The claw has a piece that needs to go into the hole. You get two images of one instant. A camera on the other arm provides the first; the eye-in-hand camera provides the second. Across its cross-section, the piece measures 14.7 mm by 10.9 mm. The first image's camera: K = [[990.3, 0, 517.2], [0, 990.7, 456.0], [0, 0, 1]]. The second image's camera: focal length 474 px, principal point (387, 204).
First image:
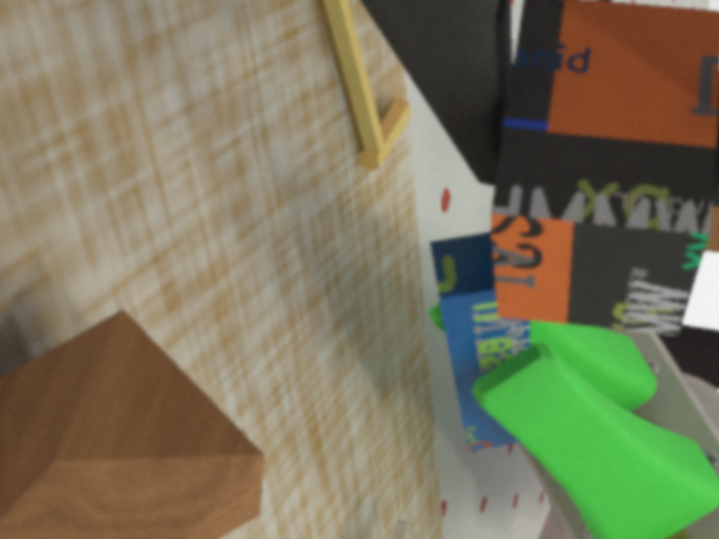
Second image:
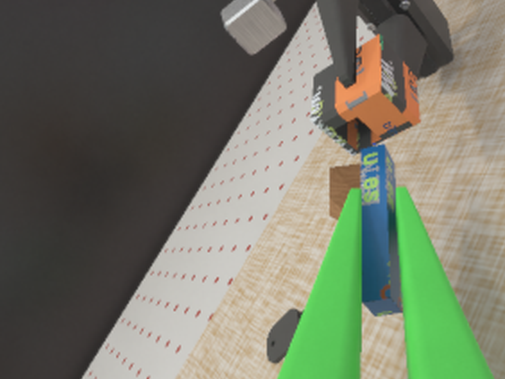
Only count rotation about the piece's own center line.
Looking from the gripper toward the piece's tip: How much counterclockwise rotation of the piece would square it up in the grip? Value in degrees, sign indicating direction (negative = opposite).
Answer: -18

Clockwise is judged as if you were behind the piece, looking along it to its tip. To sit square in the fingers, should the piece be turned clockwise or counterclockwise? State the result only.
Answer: clockwise

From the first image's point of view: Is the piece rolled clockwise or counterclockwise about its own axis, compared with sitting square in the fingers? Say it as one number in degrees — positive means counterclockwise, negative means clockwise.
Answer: -18

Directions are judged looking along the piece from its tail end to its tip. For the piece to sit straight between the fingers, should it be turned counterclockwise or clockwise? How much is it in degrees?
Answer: 18 degrees clockwise
